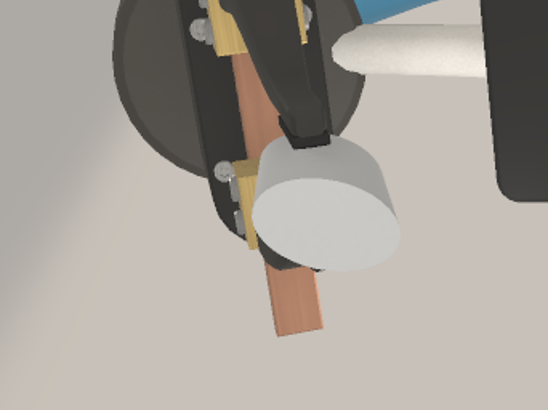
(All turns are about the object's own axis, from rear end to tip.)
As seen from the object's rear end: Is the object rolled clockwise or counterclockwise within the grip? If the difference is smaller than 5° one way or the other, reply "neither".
Counterclockwise
